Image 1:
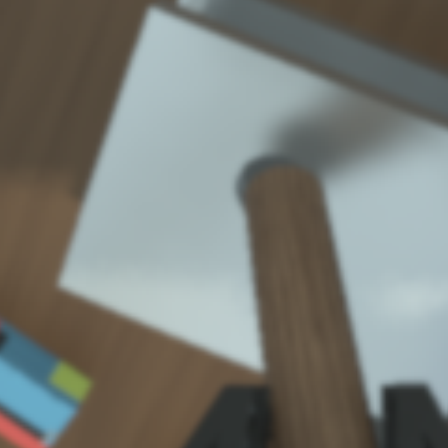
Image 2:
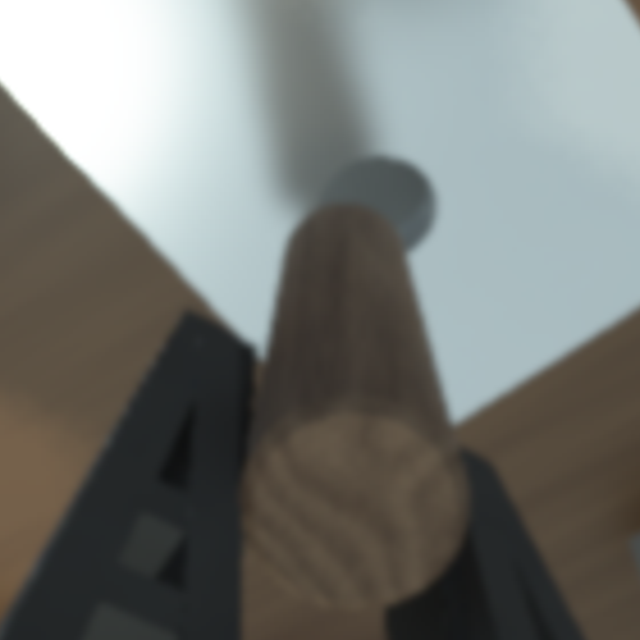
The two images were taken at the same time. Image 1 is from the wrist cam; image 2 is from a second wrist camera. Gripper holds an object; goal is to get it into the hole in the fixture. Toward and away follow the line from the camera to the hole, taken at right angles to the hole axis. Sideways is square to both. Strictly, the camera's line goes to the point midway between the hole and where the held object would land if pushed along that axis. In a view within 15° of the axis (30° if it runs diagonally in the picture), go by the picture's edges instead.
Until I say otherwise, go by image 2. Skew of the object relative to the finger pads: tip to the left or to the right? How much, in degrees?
8.7° right
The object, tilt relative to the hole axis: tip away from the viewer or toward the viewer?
away
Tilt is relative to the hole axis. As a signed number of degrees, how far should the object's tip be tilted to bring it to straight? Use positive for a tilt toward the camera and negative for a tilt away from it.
+19.1°
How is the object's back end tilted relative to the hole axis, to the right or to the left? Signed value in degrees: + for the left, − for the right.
1.0
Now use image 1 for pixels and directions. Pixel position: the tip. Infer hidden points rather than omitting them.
(284, 195)
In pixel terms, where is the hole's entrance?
(273, 190)
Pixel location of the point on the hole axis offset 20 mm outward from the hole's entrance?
(250, 247)
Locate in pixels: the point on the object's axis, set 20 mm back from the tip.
(298, 283)
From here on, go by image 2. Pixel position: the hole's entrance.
(378, 210)
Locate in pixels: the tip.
(344, 262)
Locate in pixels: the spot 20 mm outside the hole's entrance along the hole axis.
(403, 311)
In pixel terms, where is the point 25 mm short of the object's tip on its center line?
(347, 322)
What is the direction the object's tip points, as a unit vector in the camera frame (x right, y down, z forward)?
[0.01, -0.20, 0.98]
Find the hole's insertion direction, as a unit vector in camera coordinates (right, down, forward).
[-0.08, -0.50, 0.86]
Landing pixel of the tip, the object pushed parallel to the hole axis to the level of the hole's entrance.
(336, 220)
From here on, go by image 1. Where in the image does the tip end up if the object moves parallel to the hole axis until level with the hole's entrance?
(292, 173)
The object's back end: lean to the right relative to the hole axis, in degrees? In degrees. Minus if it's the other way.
17.7
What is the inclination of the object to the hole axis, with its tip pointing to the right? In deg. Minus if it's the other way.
-17.7
